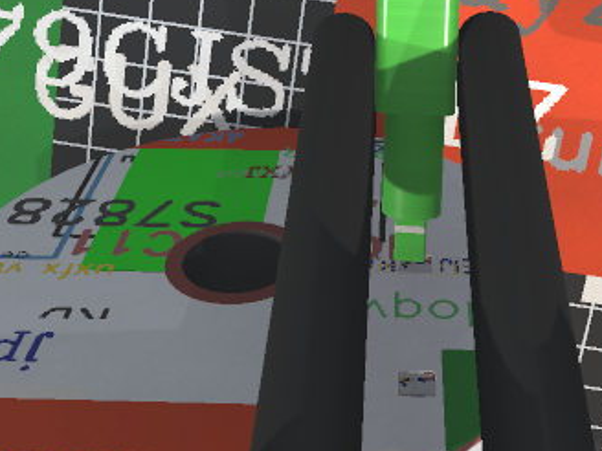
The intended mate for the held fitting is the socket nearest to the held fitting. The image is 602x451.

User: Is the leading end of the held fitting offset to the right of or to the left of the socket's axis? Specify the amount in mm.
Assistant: Left, 1 mm

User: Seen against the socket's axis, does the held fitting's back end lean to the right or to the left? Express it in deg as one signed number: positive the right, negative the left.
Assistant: 1.3

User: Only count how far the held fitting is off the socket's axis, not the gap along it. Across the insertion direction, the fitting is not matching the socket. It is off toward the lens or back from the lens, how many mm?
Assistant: Toward the lens, 1 mm.

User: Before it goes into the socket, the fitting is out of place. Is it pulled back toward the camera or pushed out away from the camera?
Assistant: Pulled back

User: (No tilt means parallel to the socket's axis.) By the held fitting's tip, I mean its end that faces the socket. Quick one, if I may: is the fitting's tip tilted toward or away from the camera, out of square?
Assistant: Toward

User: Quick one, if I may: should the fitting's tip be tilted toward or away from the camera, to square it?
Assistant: Away
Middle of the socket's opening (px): [415, 263]
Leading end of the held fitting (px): [410, 255]
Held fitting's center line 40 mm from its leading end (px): [417, 19]
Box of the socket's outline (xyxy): [399, 254, 431, 273]
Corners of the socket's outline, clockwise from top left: [399, 254], [431, 255], [431, 273], [399, 272]
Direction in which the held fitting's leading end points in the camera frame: [-0.03, 0.99, 0.12]
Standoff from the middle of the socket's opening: 2 mm
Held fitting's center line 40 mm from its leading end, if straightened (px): [412, 31]
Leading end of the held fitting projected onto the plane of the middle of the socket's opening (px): [409, 267]
